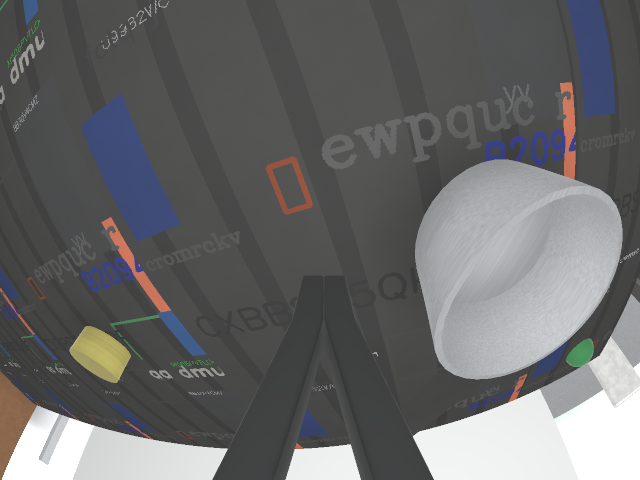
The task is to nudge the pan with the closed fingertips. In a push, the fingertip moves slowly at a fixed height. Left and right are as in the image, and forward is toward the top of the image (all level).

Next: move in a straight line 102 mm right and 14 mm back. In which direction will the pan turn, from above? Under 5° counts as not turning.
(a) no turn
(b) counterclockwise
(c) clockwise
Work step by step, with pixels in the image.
The push goes from [323, 291] to [520, 304].
In the image, it goes mostly right.
The center of mass is at [500, 276]. Projected to the push's height, it's at [522, 306].
The push's line passes through the center of mass.
Pushing right, through the center of mass, slides it with almost no turn.
Answer: a

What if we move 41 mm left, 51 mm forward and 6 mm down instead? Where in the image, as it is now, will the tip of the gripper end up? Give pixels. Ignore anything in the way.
[207, 165]
